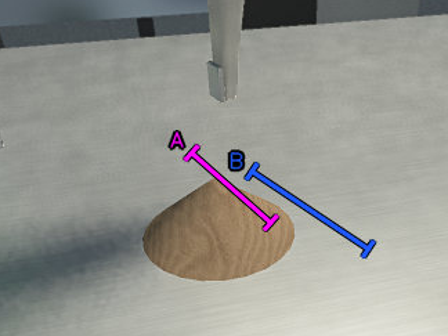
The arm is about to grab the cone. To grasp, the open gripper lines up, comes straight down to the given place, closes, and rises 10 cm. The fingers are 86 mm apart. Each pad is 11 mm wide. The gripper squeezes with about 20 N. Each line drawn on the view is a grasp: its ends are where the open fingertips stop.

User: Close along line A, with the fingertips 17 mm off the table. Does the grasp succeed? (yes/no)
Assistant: no
